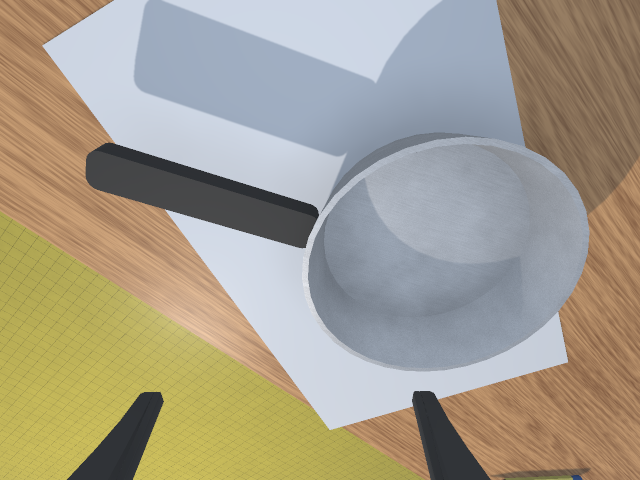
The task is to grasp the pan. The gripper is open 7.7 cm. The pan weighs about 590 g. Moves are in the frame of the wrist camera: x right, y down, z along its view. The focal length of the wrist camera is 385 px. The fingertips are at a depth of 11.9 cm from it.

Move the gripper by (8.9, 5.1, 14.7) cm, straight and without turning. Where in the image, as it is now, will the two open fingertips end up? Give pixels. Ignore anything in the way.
(379, 384) and (490, 383)

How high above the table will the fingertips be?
5.0 cm

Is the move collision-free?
Yes.
